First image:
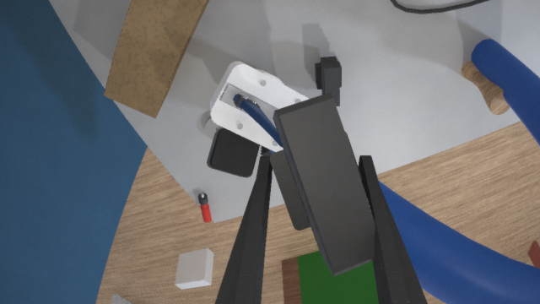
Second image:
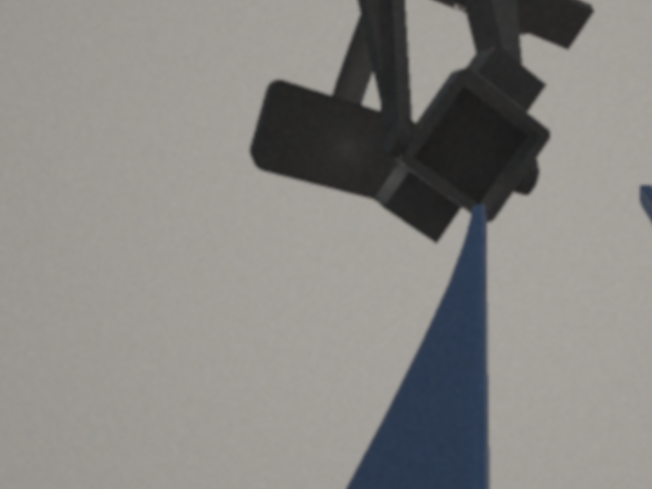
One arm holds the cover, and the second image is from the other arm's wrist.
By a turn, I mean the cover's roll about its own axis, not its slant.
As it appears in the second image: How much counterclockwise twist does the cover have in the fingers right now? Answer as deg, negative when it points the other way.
-19
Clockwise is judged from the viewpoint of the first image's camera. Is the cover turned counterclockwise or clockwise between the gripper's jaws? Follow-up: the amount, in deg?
counterclockwise, 19°
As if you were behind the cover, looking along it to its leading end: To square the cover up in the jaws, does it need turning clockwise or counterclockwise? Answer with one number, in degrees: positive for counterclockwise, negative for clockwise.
-19
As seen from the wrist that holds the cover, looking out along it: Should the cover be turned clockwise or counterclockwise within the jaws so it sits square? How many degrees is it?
clockwise, 19°
